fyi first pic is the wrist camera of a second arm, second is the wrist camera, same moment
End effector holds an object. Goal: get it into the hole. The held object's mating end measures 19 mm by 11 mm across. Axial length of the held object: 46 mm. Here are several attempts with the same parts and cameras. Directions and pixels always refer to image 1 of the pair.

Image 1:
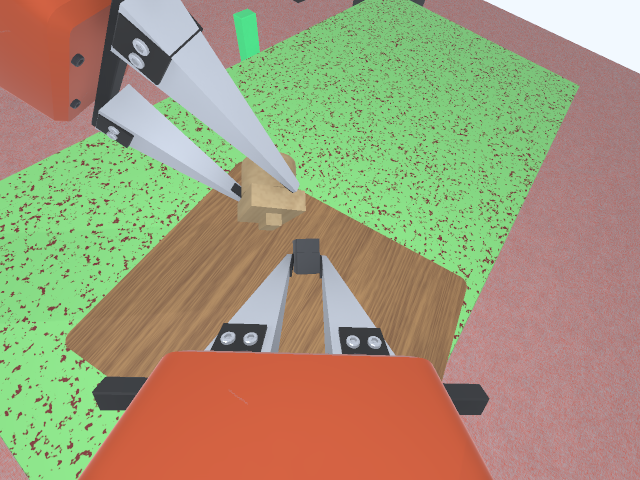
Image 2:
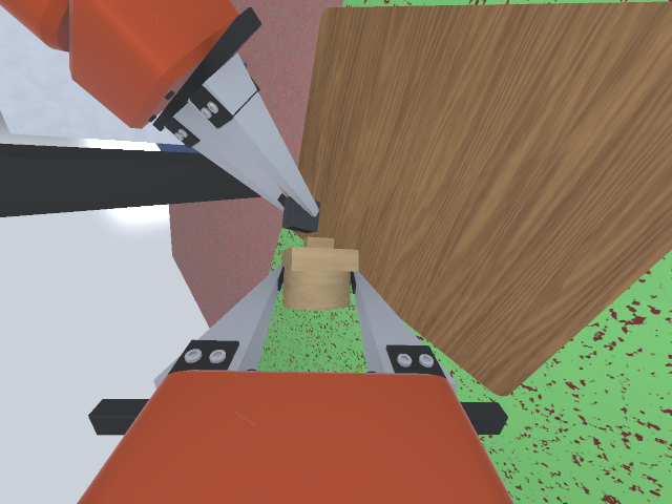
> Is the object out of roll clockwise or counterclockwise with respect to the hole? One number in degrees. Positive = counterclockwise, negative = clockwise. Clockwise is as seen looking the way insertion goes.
+17
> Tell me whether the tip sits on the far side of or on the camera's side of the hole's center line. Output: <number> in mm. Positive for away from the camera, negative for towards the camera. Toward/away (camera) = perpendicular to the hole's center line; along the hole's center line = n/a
-0.6
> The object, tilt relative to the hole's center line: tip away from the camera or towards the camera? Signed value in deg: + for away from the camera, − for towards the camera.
-6
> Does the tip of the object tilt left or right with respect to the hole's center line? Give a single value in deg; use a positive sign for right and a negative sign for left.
0
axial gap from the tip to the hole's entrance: 9.0 mm

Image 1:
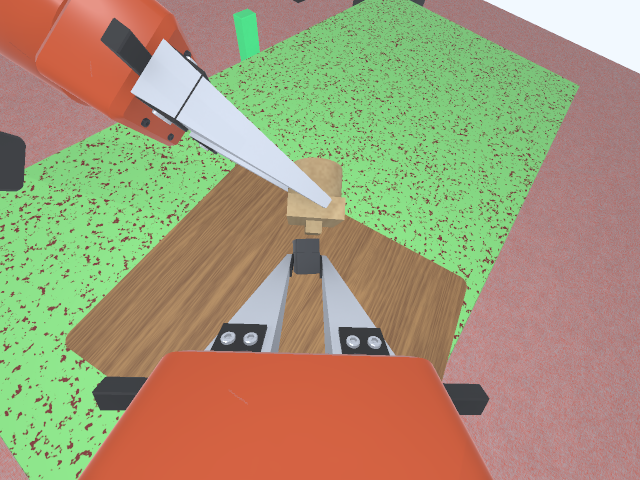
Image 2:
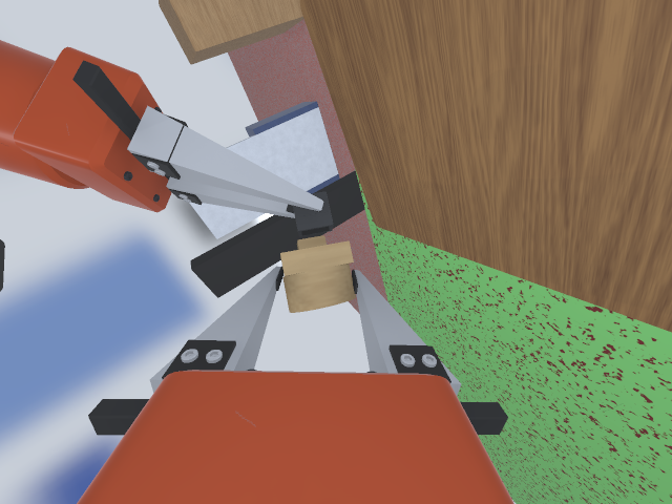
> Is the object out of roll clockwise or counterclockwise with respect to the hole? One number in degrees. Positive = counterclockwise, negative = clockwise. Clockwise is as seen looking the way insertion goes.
-7
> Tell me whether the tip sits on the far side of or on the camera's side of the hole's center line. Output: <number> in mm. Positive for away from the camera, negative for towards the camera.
-3.9
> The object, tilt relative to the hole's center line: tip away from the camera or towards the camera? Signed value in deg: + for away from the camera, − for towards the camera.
-1
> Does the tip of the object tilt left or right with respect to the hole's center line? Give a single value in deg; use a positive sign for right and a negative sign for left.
-5
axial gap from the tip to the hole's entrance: 3.7 mm

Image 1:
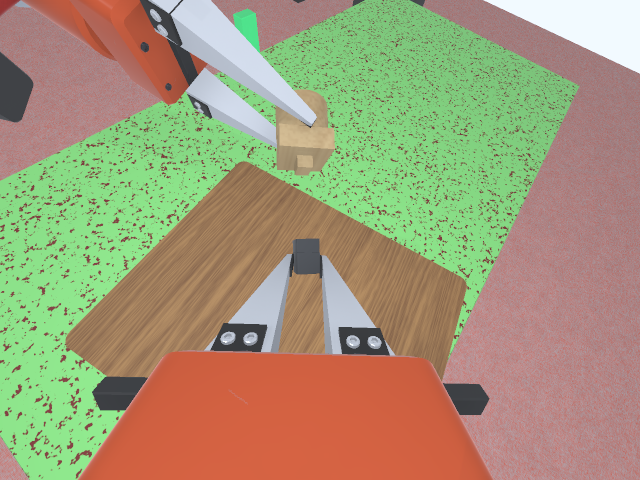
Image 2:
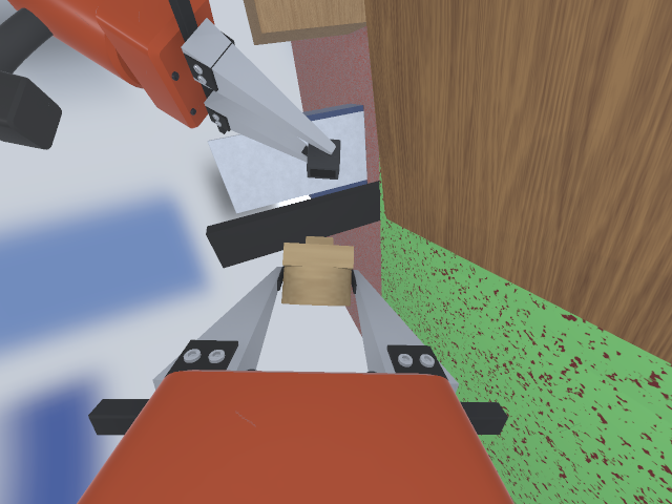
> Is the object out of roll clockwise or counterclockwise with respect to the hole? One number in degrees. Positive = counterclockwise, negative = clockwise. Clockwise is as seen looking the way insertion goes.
0
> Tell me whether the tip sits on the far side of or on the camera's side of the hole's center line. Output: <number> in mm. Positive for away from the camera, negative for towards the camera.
0.0
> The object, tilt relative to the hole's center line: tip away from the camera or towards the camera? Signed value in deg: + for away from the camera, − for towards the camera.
0
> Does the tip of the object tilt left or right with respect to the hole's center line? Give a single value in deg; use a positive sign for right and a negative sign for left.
0
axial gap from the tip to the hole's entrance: 50.5 mm

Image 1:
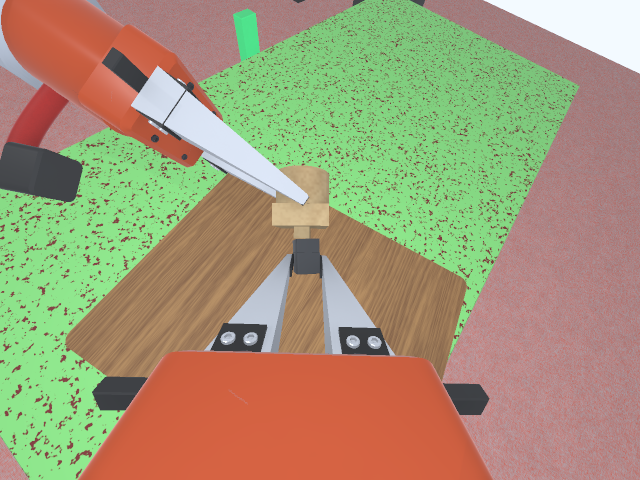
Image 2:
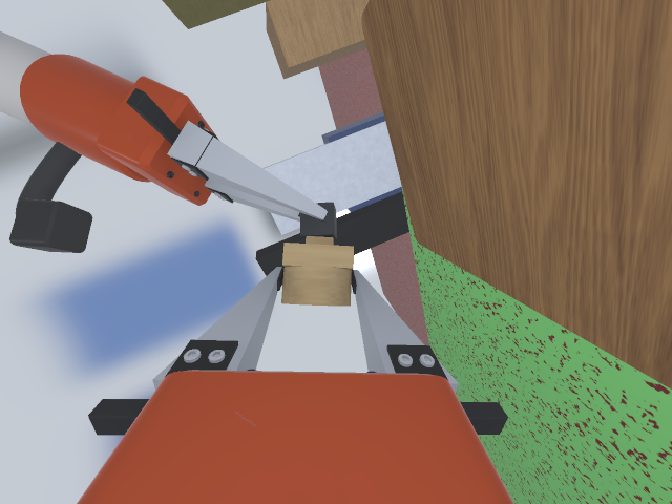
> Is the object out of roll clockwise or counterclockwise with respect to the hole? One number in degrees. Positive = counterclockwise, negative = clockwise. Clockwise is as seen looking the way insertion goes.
-12
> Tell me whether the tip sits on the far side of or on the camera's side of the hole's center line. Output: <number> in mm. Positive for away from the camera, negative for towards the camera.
+0.6
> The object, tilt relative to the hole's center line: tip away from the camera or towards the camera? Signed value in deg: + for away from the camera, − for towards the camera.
+3
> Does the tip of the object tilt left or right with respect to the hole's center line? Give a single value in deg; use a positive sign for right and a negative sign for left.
-2
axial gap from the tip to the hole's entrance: 0.8 mm
